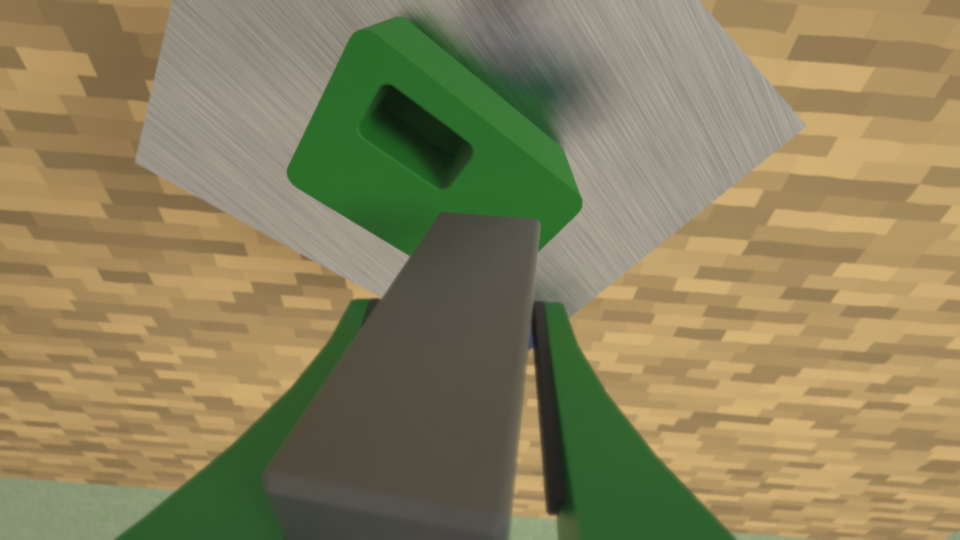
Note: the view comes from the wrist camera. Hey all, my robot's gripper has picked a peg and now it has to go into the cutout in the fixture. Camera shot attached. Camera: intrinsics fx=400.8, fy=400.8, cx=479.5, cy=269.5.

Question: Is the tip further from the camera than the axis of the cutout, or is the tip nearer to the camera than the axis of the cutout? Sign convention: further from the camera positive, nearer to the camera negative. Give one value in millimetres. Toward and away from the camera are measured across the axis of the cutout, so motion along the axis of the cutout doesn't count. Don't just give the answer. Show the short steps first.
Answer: Tip at (488, 237), cutout at (415, 141)
Gap along the axis ≈ 13.7 mm
Pushed straight in, it lands at (490, 205)
Its miss has a component of 43.3 px further from the camera
Scale that way ≈ 4.38 px/mm
Offset = 43.3 / 4.38 = 9.9 mm
So: 9.9
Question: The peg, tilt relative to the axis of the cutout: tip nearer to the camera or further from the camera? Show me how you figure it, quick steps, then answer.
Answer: If it were straight, the peg would be seen about 31° from end-on
It's seen about 27° from end-on
Its rear end leans 31 - 27 = 4° nearer to the camera, so its tip points further from the camera
So: further
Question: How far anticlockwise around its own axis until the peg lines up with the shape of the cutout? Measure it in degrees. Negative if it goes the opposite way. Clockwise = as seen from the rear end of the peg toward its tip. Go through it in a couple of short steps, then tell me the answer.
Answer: Across its tip, its midline runs from (444, 233) to (533, 241)
Matched to the cutout, that would run from (452, 209) to (522, 264)
So it's rolled about 37° anticlockwise
So: -37
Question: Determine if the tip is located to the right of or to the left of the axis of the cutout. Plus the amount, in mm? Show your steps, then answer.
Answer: Tip at (488, 237), cutout at (415, 141)
Gap along the axis ≈ 13.7 mm
Pushed straight in, it lands at (490, 205)
Its miss has a component of 86.7 px to the right
Scale that way ≈ 4.69 px/mm
Offset = 86.7 / 4.69 = 18.5 mm
So: right, 18.5 mm
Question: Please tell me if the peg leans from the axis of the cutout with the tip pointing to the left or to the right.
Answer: right
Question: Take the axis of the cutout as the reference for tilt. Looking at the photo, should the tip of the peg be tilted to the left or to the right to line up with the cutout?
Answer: To the left.
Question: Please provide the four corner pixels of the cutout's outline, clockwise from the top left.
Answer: (383, 79), (476, 149), (443, 193), (354, 132)
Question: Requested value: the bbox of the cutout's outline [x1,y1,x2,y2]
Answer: [354, 79, 476, 193]
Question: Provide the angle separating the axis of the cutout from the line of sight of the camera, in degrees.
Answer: 21°
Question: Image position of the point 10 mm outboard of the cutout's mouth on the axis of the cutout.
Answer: (406, 158)
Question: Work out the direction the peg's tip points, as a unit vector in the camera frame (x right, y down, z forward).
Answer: [0.17, -0.50, 0.85]
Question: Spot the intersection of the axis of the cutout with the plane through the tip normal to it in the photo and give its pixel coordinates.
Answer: (402, 166)
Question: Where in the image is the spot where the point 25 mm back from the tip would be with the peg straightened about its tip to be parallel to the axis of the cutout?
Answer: (484, 326)
